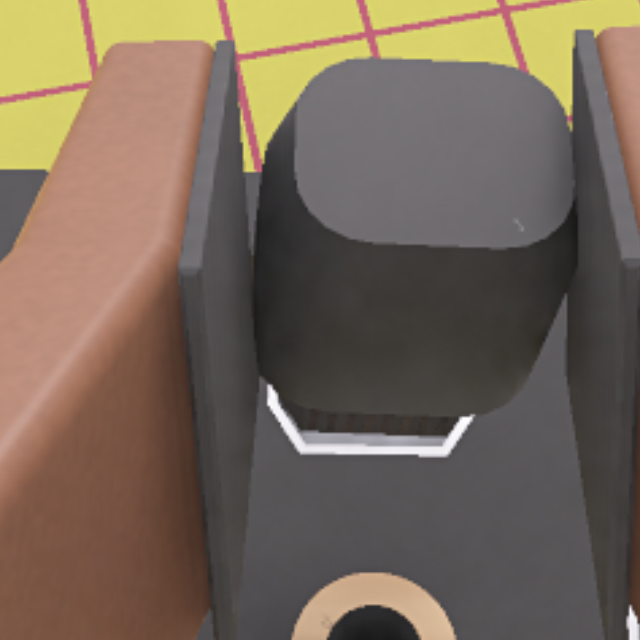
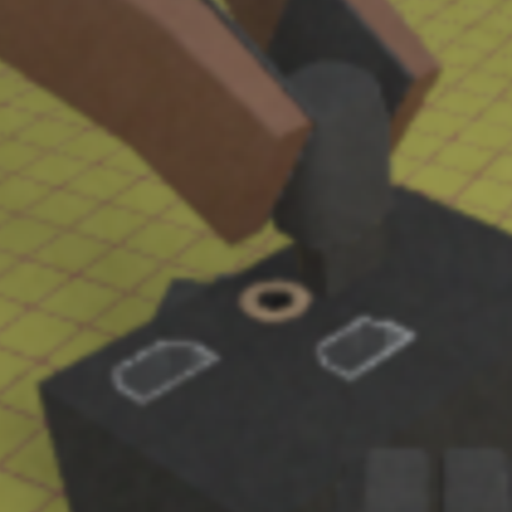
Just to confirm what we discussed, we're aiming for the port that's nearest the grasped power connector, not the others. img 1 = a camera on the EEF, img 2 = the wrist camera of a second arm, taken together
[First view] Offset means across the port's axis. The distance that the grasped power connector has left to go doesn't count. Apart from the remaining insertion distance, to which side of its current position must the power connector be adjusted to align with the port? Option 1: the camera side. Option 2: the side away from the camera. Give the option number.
2
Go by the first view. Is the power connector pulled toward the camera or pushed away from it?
pulled
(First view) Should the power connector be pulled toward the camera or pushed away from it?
pushed
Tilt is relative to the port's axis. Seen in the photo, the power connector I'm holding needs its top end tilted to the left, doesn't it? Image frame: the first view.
Yes
